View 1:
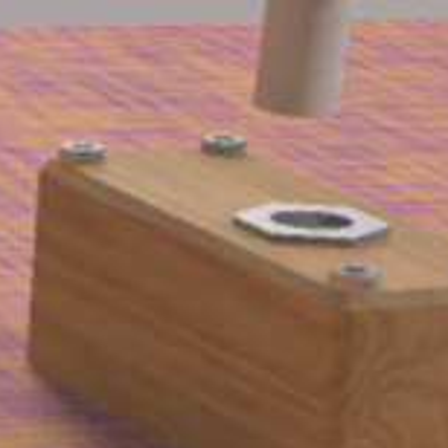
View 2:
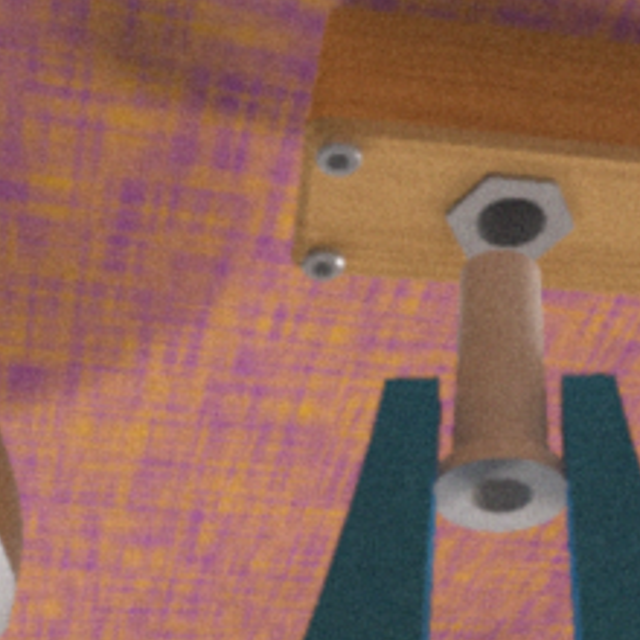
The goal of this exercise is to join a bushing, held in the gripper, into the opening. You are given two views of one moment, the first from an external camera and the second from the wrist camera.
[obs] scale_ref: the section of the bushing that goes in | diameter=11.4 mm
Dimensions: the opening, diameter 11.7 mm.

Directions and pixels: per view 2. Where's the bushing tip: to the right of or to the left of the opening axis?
left
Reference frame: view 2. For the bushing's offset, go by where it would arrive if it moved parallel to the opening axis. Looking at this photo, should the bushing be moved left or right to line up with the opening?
It should be moved right.
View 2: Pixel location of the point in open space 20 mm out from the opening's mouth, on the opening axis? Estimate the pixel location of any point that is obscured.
(522, 329)
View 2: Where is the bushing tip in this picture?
(500, 277)
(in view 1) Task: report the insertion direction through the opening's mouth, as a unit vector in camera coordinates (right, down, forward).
[-0.03, 0.93, 0.37]
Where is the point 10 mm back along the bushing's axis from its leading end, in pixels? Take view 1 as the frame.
(304, 34)
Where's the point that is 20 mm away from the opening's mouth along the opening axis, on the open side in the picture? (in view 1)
(325, 76)
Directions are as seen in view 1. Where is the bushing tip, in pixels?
(294, 107)
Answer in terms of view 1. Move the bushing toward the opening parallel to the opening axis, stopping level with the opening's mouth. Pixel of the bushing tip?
(283, 230)
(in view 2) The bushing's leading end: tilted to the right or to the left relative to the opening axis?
right
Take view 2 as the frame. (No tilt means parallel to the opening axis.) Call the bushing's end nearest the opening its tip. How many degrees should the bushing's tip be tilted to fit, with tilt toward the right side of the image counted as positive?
-4°
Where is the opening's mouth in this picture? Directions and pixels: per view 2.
(511, 222)
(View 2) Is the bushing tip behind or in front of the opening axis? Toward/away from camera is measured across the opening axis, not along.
in front
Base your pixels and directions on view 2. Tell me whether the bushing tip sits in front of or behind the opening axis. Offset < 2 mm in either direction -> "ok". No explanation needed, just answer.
in front
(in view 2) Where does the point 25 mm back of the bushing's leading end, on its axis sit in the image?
(500, 453)
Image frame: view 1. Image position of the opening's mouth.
(311, 219)
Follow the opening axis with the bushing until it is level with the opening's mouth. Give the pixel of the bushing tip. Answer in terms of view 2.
(492, 189)
